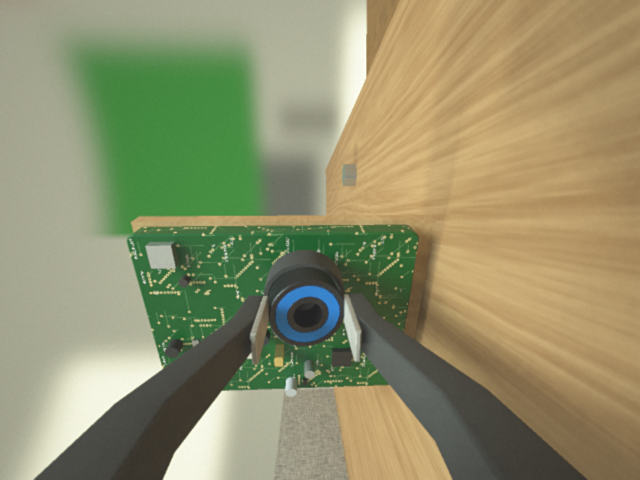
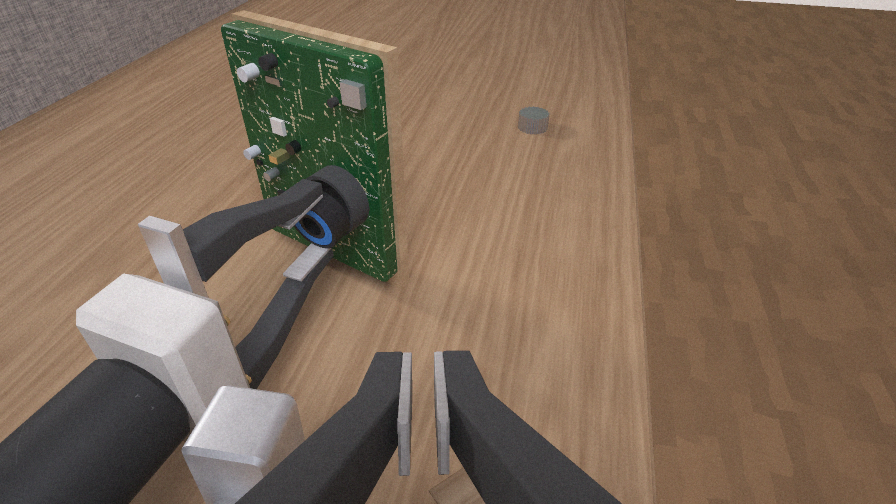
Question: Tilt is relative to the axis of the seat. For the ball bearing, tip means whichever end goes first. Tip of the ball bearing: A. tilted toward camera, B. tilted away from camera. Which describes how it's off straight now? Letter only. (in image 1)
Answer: B
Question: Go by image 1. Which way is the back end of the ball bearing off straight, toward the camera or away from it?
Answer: Toward the camera, by 4°.
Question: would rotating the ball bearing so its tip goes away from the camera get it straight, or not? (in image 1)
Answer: no
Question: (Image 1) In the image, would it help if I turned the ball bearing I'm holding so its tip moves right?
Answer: Yes
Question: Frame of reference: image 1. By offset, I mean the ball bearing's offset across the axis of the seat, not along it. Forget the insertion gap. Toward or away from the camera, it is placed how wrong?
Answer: Too much toward the camera
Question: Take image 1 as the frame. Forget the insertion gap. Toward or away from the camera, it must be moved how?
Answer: Away from the camera
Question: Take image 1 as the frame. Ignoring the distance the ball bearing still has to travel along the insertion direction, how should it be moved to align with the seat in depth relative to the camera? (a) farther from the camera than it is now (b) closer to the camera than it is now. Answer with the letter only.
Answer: a
